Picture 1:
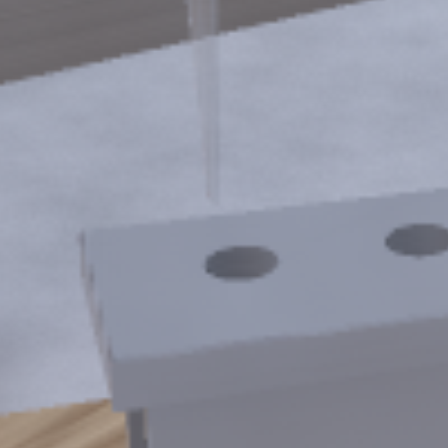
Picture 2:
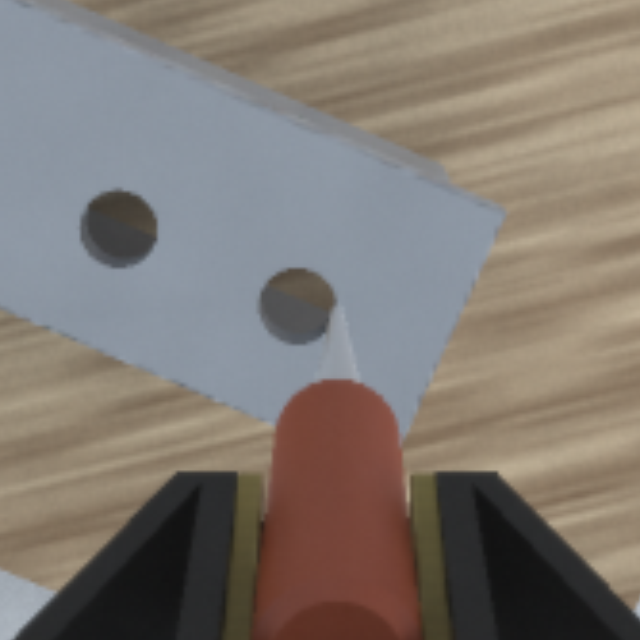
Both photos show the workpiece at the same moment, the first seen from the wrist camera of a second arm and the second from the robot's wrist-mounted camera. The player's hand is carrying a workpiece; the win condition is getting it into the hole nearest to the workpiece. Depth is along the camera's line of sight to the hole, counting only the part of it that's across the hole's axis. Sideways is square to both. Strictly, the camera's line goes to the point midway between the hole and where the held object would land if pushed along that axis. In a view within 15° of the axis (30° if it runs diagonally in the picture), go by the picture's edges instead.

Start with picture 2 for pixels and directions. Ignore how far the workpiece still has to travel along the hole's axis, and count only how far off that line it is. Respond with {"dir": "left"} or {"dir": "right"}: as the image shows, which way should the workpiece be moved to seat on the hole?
{"dir": "left"}
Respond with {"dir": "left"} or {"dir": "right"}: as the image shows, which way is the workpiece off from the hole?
{"dir": "right"}
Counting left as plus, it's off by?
-4.0 mm
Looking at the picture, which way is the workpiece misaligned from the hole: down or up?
Up
